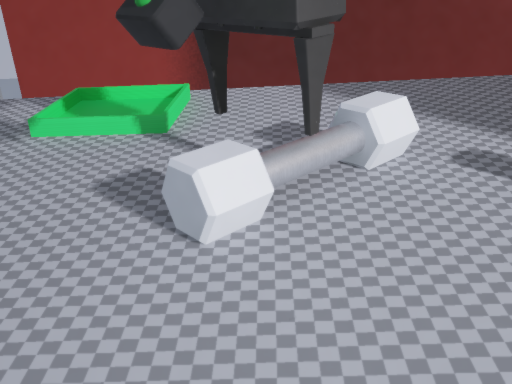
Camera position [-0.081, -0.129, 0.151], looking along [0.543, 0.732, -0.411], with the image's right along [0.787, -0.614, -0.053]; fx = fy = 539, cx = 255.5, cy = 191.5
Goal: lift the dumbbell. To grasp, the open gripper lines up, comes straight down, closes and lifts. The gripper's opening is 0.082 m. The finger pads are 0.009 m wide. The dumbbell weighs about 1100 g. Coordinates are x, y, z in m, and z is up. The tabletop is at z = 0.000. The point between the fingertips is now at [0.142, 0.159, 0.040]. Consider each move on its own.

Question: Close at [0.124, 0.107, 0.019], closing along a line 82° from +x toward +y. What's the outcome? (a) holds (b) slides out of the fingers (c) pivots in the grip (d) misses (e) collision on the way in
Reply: c

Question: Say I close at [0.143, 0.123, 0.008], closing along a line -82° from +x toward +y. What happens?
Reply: It's held firmly, and lifts cleanly.

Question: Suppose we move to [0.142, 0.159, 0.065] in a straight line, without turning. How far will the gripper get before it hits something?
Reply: All the way

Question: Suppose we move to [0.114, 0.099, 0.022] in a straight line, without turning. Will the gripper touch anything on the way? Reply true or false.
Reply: false
